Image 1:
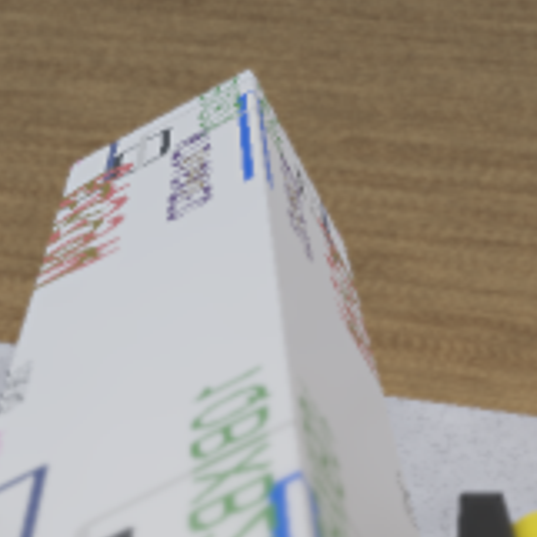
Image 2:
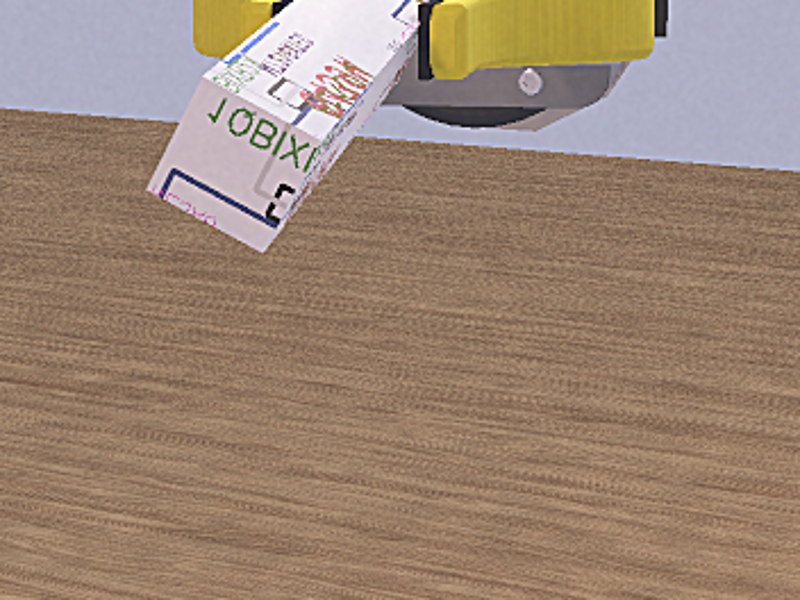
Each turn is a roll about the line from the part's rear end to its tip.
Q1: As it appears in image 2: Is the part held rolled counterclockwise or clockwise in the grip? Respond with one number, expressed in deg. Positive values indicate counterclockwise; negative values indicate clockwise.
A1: -28
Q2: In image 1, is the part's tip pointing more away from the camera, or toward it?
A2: away
